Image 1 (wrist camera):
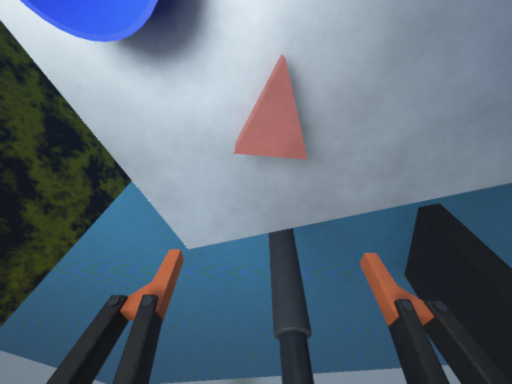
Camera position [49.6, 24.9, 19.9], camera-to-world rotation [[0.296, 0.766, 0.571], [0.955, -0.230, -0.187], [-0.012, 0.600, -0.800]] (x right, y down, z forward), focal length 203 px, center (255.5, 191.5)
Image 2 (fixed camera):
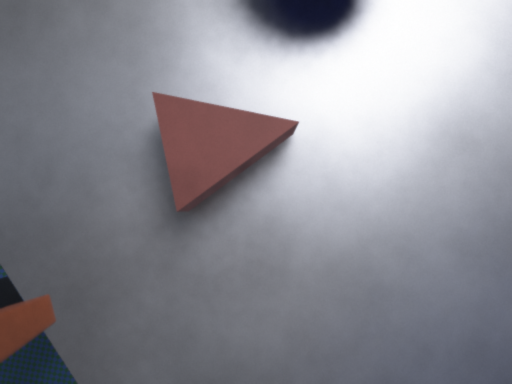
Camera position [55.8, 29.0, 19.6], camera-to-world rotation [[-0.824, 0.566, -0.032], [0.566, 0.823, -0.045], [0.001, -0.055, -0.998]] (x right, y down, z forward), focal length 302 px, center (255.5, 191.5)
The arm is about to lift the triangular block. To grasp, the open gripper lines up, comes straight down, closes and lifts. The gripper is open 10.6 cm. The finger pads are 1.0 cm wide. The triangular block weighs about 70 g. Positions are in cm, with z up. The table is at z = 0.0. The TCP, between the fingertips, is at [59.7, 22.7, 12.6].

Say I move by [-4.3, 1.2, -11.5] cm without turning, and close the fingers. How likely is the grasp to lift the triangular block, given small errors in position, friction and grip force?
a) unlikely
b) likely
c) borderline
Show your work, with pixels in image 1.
Open fingertips: [208, 117] and [325, 119]
Their height above the table: 1.1 cm
Way in: clear.
The fingers overlap it by 1.8 cm from their tips.
Width at the pads: 4.7 cm
Once gripped, the pads press on it about 25° from head-on.
Weight: about 70 g
Center of mass: [273, 123], 0.3 cm horizontally from the middle of where it's gripped
The pads can hold that.
Answer: b

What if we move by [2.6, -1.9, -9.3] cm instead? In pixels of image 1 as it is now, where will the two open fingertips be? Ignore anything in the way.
[205, 197] and [306, 199]

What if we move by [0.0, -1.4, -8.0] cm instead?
[195, 183] and [311, 185]
